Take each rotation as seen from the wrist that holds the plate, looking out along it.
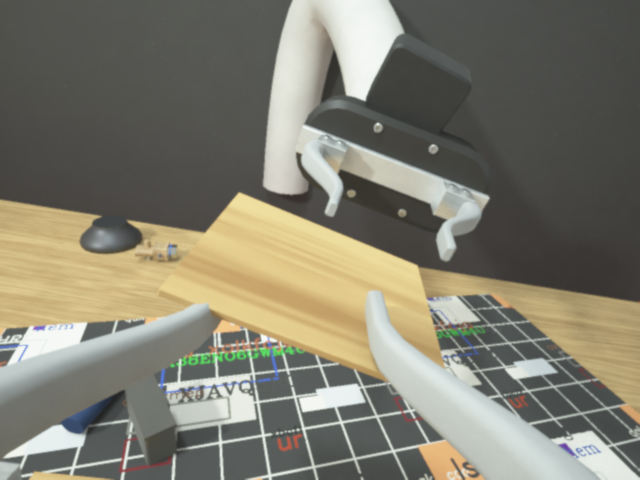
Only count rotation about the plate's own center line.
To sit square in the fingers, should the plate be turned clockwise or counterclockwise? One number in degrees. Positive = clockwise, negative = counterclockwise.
-16
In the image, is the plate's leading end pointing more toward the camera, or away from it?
away
